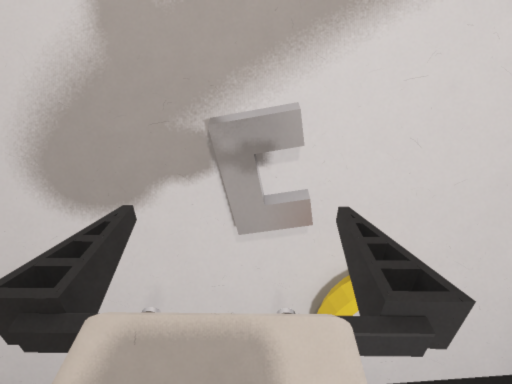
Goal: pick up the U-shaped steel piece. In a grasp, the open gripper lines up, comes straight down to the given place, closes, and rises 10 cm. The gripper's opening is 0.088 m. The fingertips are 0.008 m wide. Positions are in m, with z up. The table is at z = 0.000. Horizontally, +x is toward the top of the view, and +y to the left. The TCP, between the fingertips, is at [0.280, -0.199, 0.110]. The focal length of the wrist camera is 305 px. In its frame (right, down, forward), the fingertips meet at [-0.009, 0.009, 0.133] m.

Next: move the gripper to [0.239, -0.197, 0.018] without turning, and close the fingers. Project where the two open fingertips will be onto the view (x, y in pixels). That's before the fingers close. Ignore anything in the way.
[185, 182] and [301, 182]

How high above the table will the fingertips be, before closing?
0.018 m

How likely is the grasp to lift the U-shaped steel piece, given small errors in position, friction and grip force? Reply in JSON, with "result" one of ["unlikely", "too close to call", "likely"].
{"result": "unlikely"}
